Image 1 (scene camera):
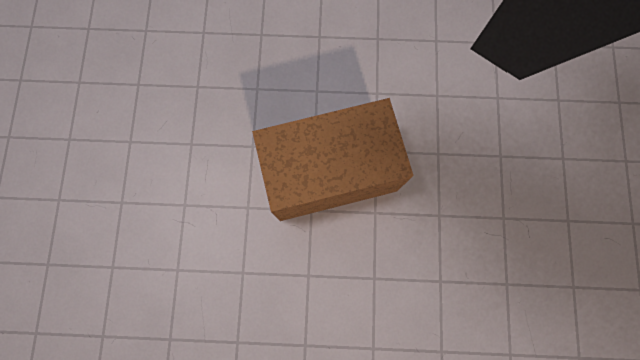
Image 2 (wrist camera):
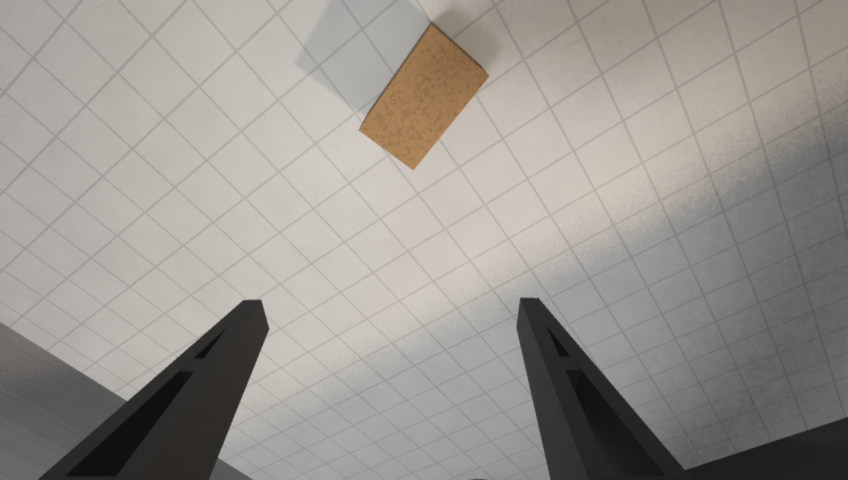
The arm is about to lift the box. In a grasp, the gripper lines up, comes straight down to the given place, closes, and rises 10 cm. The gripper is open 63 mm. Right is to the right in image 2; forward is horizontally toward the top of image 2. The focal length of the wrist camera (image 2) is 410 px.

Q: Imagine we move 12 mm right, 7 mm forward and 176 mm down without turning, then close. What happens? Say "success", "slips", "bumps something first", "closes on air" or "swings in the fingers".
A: bumps something first

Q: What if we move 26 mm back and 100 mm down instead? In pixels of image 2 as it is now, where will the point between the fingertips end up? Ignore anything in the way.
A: (409, 220)

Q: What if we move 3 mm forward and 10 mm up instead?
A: (387, 334)

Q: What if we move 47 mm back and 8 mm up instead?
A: (395, 455)

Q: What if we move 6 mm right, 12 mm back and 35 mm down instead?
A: (419, 273)

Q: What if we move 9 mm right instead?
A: (425, 314)

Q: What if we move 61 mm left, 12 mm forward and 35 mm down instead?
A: (201, 206)

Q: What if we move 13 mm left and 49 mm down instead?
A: (366, 221)
